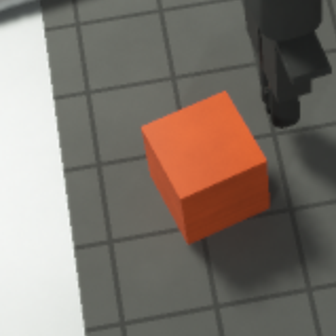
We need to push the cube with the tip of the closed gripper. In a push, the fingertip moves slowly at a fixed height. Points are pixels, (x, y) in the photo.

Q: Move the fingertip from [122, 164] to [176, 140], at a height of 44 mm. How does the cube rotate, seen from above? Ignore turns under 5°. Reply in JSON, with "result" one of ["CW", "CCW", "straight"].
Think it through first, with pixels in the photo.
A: In the photo, it goes mostly right.
The center of mass is at [206, 168]. Projected to the push's height, it's at [204, 149].
The push's line passes above the center of mass.
Pushing right, above the center of mass, turns it clockwise.
Answer: {"result": "CW"}
